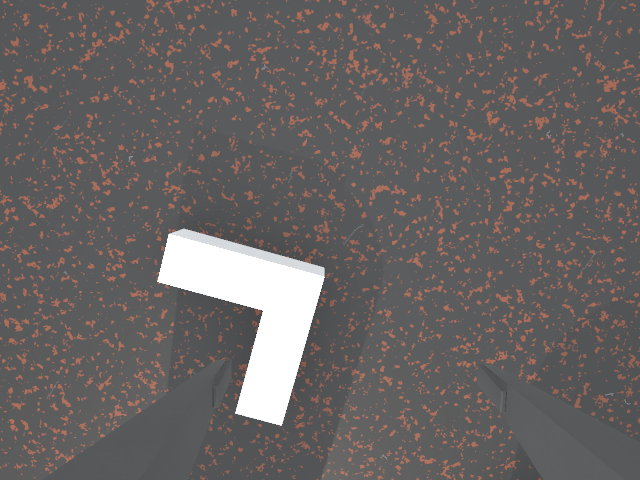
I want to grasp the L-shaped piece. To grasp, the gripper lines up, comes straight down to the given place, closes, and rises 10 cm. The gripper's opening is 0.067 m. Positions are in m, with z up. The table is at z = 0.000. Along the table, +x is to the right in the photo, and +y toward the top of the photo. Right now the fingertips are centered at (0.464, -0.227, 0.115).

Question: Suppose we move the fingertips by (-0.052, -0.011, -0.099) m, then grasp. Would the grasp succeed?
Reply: No
